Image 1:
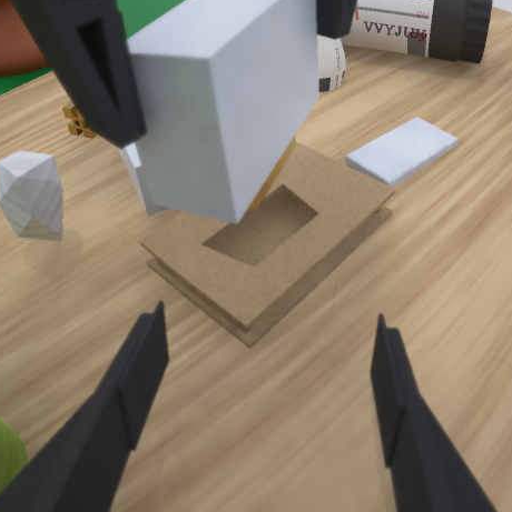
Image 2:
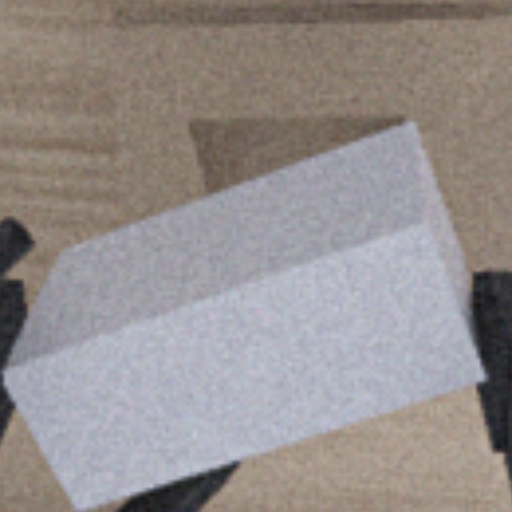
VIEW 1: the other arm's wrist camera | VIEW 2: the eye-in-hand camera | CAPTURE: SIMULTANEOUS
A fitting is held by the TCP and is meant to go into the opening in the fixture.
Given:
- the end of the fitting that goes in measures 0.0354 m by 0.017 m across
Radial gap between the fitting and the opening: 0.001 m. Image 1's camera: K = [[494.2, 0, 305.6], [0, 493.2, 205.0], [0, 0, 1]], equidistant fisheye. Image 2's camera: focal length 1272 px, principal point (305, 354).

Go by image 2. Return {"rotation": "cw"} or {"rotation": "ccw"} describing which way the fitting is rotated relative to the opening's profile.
{"rotation": "ccw"}
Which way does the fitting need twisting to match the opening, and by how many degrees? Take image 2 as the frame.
Clockwise, 20°
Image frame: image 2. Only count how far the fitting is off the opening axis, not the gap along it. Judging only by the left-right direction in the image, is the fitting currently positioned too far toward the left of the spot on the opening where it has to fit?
Yes
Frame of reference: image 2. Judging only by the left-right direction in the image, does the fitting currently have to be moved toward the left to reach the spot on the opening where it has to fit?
No
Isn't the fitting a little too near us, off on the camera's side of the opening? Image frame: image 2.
No
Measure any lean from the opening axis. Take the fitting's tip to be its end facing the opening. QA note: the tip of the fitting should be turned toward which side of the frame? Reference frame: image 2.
Left
